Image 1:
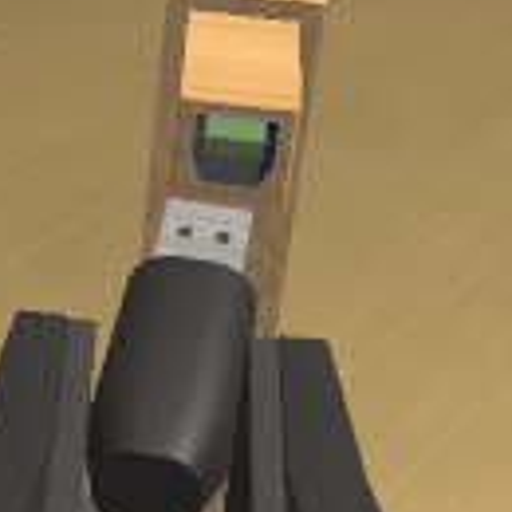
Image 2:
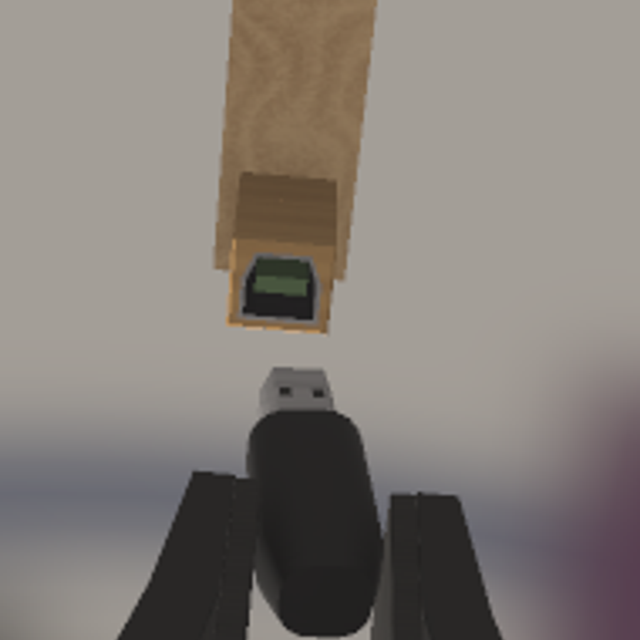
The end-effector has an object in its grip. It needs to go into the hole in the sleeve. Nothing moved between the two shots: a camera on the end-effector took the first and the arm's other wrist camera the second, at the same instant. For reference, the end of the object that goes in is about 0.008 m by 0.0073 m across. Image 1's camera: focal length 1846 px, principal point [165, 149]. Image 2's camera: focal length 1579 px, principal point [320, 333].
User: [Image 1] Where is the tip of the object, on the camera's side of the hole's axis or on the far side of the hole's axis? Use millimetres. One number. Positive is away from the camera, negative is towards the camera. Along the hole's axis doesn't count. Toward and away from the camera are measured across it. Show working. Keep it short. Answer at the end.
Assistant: Image 1: tip at [207, 235], hole at [234, 152]
Image 2: tip at [295, 396], hole at [280, 288]
Let g be the gap along the axis, d the offset away from image 1's camera, and s the offset to the right in image 1
s ≈ -2.2 mm
In image 1 it looks 8.1 mm out along the axis: 0.48 g + 0.88 d + 0.01 s = 8.1
In image 2 it looks 11.9 mm out along the axis: 0.44 g - 0.9 d + 0.02 s = 11.9
Solving: g = 21.8 mm, d = -2.6 mm
Answer: -2.6
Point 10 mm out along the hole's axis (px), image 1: [231, 198]
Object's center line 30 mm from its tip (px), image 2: [318, 550]
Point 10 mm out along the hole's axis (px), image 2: [278, 326]
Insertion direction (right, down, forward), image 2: [0.00, -0.47, 0.88]
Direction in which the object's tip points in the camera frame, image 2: [-0.09, -0.45, 0.89]
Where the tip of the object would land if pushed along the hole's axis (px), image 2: [297, 307]
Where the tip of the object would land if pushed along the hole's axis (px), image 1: [214, 129]
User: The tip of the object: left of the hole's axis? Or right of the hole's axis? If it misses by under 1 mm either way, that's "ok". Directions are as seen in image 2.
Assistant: Right
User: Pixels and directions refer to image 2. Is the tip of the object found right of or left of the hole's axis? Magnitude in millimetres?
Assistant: Right, 2.2 mm
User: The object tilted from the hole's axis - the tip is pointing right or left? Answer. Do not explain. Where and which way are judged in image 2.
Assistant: Left
